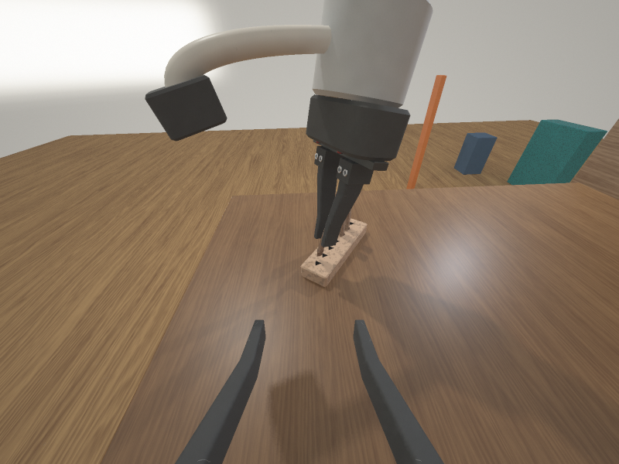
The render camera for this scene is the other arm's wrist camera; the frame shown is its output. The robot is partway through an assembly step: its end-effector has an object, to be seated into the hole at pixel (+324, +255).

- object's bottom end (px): (318, 255)
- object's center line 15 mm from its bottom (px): (321, 247)
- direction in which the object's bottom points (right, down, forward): [-0.20, 0.67, 0.72]
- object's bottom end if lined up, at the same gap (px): (324, 252)
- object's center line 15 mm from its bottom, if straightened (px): (318, 246)
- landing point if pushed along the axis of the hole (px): (318, 258)
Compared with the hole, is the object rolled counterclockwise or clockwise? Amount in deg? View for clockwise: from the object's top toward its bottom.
Can't tell exactly from this view: somewhere between 34.0 degrees clockwise and 25.0 degrees counterclockwise. I'd look again from closer, or from another side.
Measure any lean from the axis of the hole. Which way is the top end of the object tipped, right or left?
It's tipped right.
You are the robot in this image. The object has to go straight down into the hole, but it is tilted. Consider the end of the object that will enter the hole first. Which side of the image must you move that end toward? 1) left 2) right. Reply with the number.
2
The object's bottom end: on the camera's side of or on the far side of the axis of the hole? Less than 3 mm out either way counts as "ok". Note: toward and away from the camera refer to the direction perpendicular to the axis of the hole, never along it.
camera's side
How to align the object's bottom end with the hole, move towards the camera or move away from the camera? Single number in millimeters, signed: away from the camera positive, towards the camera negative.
6.2
